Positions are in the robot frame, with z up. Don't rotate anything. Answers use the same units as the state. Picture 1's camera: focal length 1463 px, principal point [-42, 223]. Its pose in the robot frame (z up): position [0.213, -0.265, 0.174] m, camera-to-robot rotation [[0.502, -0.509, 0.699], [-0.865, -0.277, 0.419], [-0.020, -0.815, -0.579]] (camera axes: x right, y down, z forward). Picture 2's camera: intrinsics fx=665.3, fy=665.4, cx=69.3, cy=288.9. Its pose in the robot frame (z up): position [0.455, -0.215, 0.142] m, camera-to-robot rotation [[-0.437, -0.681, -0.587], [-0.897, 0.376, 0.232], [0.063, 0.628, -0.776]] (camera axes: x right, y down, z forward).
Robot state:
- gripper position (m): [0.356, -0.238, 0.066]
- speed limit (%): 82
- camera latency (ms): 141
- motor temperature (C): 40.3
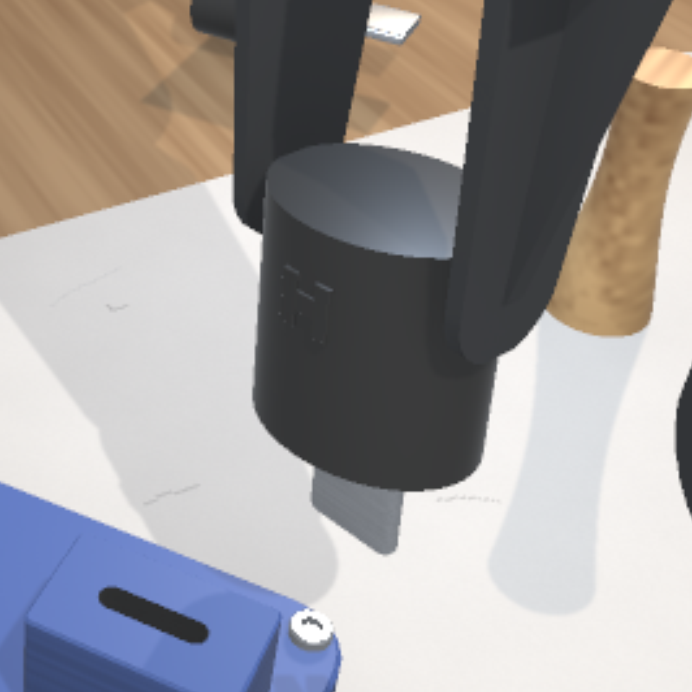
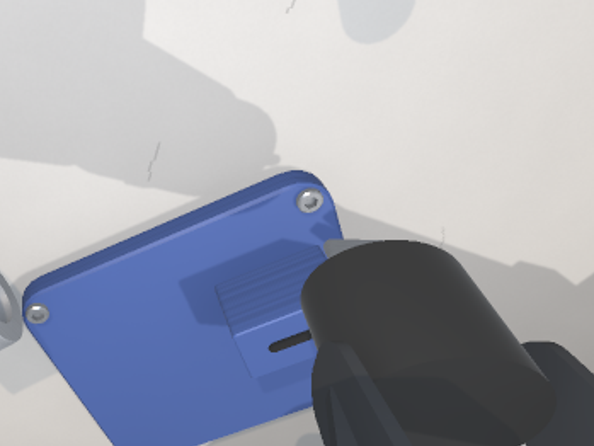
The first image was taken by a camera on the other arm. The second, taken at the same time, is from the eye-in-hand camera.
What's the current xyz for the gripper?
[0.356, -0.238, 0.066]

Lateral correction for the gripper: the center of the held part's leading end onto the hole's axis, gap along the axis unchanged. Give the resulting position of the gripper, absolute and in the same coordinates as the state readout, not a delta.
[0.332, -0.220, 0.066]
